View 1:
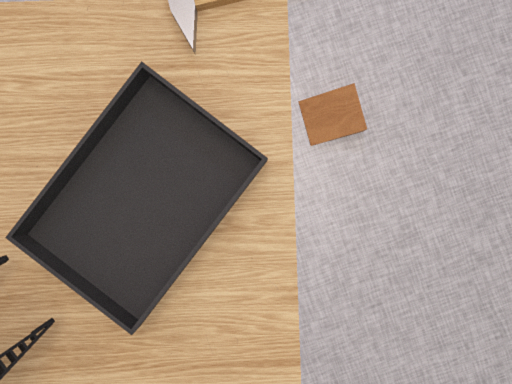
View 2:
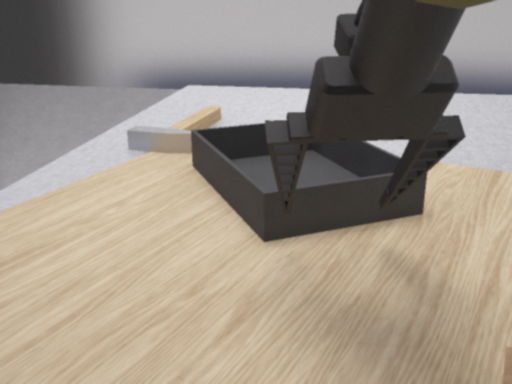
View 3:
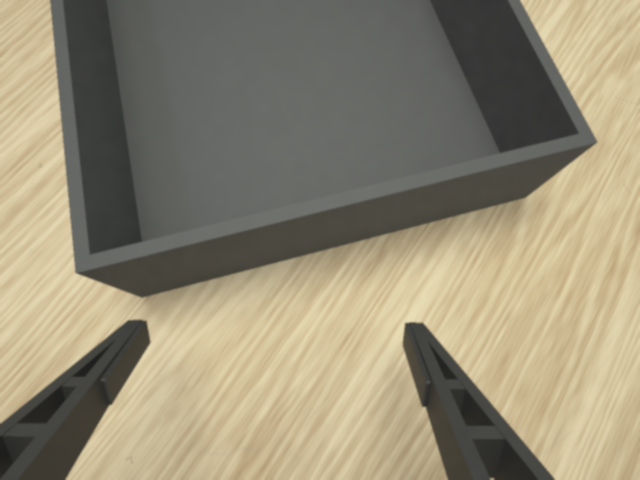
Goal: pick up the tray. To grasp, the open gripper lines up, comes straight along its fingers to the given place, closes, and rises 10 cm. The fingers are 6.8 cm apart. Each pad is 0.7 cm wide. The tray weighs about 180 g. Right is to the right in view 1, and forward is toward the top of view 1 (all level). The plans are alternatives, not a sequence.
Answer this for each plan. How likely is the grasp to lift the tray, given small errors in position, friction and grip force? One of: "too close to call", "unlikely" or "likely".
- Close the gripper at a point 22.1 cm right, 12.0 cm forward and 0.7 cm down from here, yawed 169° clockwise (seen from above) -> unlikely
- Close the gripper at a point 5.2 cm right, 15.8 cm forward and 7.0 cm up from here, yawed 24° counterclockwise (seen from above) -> unlikely
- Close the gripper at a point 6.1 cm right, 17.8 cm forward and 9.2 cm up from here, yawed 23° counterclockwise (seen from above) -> unlikely
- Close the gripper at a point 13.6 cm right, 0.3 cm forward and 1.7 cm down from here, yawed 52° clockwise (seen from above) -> unlikely
